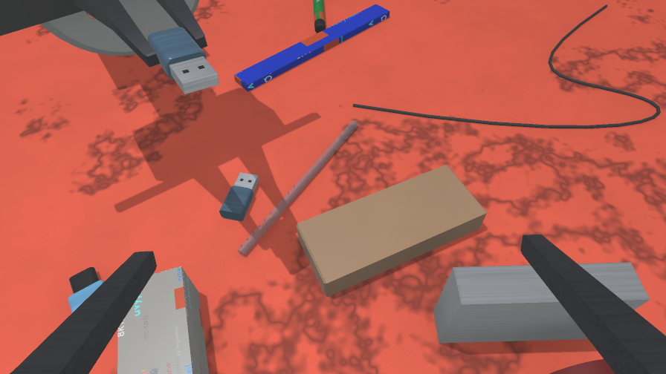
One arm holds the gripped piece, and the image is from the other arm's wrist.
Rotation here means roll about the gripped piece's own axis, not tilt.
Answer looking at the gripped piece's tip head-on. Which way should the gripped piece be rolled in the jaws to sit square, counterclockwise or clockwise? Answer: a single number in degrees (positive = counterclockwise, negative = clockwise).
7

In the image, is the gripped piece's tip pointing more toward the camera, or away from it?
Toward

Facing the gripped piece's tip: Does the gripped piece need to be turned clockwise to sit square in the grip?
No
